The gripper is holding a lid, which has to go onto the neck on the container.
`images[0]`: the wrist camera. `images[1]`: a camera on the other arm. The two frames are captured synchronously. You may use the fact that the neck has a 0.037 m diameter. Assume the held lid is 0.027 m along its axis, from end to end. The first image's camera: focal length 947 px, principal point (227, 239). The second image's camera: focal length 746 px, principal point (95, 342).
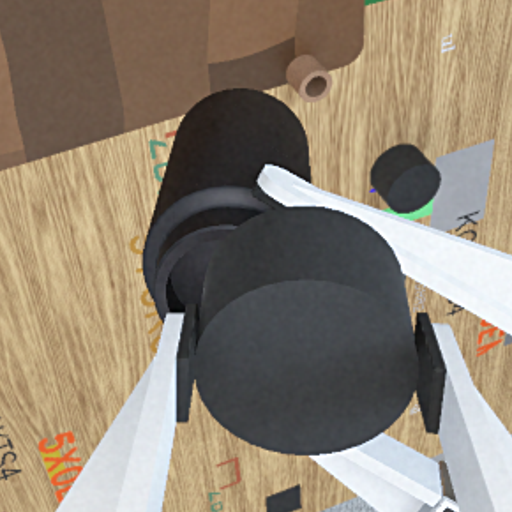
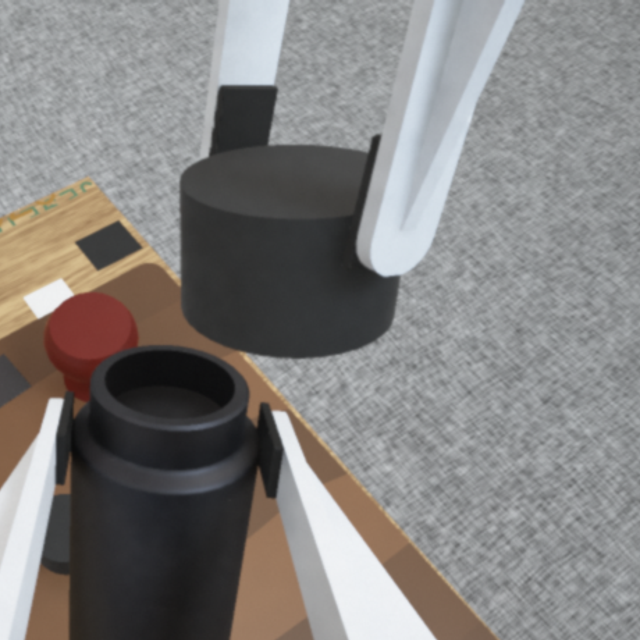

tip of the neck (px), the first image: (227, 294)
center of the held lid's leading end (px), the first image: (303, 291)
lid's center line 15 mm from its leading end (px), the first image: (304, 334)
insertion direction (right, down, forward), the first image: [0.05, -0.44, 0.90]
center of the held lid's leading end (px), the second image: (284, 305)
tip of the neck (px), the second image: (169, 381)
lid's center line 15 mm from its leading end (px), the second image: (289, 237)
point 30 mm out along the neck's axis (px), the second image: (179, 261)
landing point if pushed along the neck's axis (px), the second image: (268, 406)
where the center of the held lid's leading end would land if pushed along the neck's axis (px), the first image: (300, 240)
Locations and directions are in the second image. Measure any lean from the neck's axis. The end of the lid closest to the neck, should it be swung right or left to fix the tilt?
It should be swung left.
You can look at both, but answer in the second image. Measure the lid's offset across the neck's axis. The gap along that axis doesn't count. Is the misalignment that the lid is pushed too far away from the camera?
No
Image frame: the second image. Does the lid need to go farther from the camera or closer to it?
Farther from the camera, by 5 mm.
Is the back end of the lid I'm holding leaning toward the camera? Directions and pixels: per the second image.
Yes.
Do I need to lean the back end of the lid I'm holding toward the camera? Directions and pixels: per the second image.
No.
